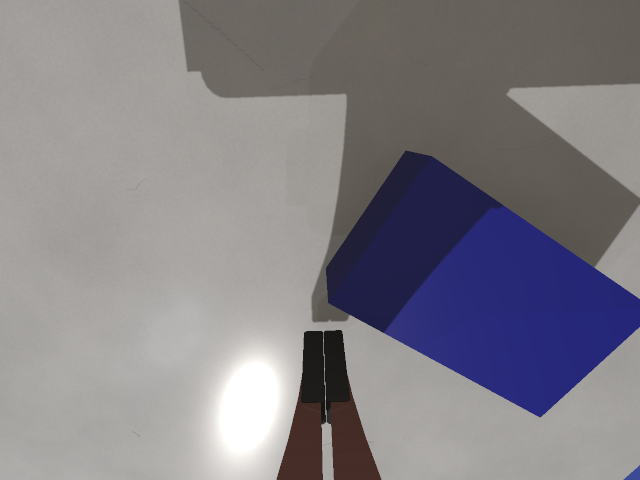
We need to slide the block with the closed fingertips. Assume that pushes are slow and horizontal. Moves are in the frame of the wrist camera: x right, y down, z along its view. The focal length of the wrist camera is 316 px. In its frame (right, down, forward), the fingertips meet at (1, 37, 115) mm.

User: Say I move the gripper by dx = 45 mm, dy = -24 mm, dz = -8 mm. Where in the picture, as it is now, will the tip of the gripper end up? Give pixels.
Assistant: (457, 279)

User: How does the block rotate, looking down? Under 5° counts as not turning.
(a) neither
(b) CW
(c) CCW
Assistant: b
